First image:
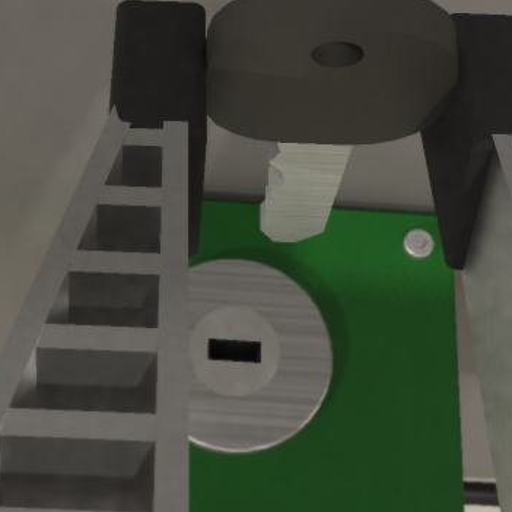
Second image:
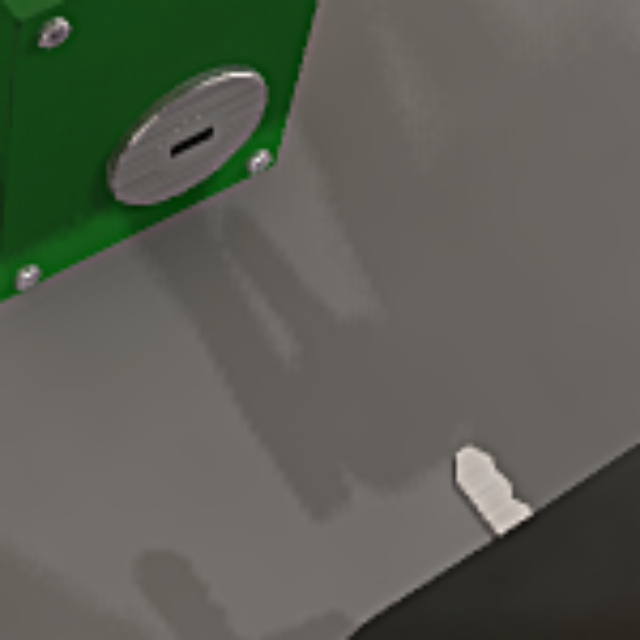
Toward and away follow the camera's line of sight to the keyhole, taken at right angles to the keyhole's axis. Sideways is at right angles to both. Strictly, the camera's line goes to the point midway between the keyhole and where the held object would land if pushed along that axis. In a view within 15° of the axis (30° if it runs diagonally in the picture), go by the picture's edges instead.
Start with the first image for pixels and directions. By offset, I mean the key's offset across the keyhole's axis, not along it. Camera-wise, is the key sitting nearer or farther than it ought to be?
nearer

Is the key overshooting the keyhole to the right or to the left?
right

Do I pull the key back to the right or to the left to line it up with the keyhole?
left
